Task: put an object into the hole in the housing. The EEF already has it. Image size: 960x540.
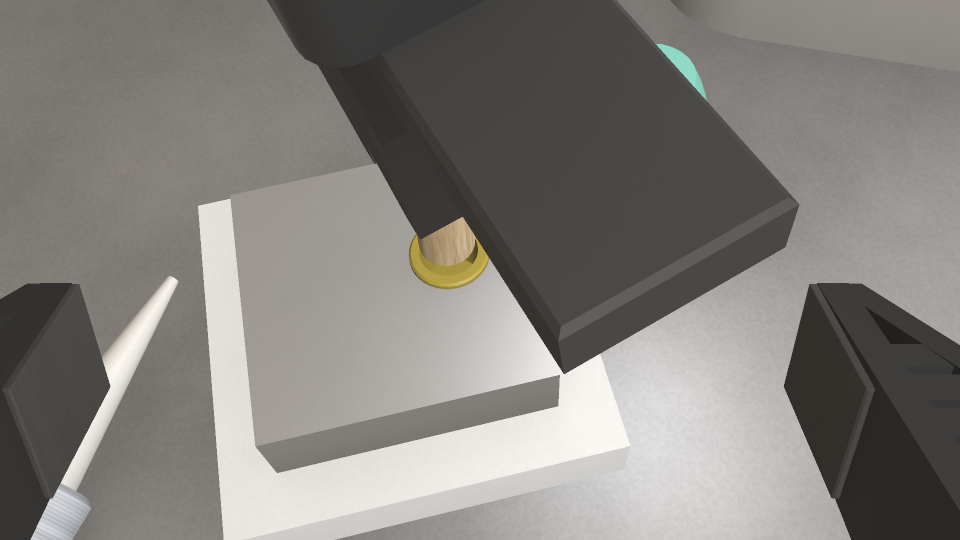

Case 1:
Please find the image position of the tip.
[446, 240]
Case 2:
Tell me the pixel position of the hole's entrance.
[448, 250]
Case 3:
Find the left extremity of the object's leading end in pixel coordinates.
[418, 245]
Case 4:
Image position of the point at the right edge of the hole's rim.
[477, 245]
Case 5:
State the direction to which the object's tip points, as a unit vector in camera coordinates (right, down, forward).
[0.03, 0.47, 0.88]
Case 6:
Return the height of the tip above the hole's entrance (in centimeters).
0.3
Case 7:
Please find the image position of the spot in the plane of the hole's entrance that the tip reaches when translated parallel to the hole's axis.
[448, 250]
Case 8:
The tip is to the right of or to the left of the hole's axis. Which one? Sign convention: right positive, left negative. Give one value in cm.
0.0
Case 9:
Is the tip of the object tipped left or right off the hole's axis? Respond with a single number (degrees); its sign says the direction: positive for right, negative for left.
-1.3
